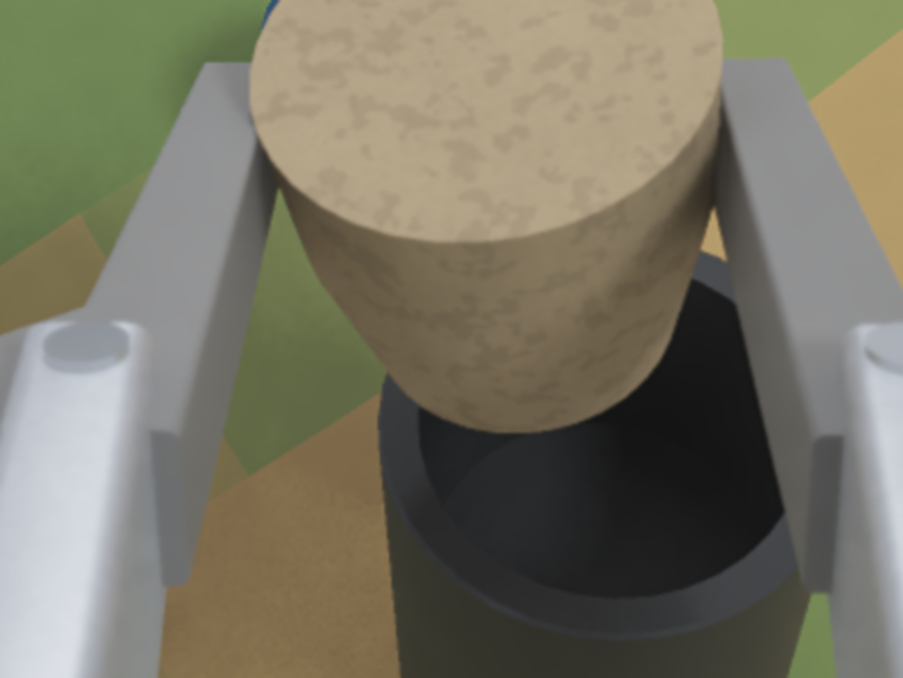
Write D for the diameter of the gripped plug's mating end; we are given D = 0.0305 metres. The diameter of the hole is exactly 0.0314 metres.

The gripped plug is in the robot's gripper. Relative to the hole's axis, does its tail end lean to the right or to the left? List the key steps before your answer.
Bottom at [522, 305]
20 mm back along its center line: [495, 137]
If it were straight, that would be at [525, 153]
The difference has a component of 31.8 px to the left
At about 14.17 px/mm, that's 31.8 / 14.17 = 2.2 mm
Its tail end leans asin(2.2 / 20) = 6° that way, so its bottom points to the right
So: left

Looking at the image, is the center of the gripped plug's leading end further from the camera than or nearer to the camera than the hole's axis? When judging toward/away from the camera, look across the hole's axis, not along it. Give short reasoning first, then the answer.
Bottom at [522, 305], hole at [610, 420]
Gap along the axis ≈ 11.5 mm
Pushed straight in, it lands at [521, 379]
Its miss has a component of 34.9 px further from the camera
Scale that way ≈ 10.58 px/mm
Offset = 34.9 / 10.58 = 3.3 mm
So: further

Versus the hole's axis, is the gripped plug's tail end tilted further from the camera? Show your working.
If it were straight, the gripped plug would be seen about 32° from end-on
It's seen about 37° from end-on
Its tail end leans 37 - 32 = 5° further from the camera, so its bottom points nearer to the camera
So: yes

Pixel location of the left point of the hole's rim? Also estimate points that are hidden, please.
[418, 408]

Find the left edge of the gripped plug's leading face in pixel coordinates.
[373, 306]

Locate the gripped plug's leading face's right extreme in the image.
[676, 304]

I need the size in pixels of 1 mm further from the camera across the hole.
10.7
